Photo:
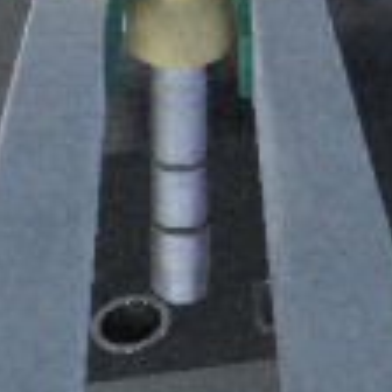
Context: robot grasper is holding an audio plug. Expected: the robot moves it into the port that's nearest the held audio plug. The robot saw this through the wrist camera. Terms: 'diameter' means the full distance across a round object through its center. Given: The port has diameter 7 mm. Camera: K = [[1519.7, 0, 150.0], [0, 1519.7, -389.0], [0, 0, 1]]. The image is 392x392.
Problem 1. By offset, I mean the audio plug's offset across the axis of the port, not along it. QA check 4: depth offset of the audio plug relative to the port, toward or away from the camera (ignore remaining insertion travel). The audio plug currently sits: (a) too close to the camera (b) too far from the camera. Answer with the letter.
a
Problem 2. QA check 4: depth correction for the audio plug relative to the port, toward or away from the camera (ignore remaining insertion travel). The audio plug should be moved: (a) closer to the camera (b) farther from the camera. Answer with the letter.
b
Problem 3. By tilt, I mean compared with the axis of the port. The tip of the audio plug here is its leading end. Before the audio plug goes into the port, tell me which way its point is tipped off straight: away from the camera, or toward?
Away
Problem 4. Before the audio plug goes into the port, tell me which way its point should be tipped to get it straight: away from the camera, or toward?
Toward
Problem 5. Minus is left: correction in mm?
-6.1 mm
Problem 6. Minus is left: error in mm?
6.1 mm
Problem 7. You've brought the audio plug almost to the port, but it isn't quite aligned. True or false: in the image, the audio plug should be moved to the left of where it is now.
True
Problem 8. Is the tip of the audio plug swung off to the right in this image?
No.
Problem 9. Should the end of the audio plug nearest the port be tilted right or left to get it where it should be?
right
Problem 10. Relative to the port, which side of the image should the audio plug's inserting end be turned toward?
Right
